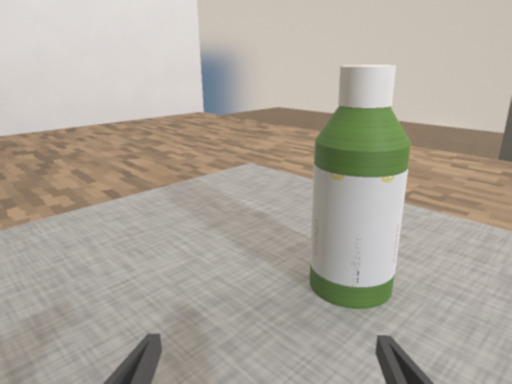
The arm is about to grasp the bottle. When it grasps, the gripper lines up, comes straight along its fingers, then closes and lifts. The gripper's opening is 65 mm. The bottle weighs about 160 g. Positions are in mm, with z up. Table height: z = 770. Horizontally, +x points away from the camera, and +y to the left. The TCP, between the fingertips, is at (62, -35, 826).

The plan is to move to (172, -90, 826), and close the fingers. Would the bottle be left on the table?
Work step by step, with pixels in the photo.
Open fingertips: (300, 206) and (414, 206)
Their height above the table: 56 mm
Way in: clear.
The fingers overlap it by 19 mm from their tips.
Width at the pads: 49 mm
Once gripped, the pads press on it about 20° from head-on.
Weight: about 160 g
Center of mass: (356, 202)
The pads can hold that.
Answer: No.
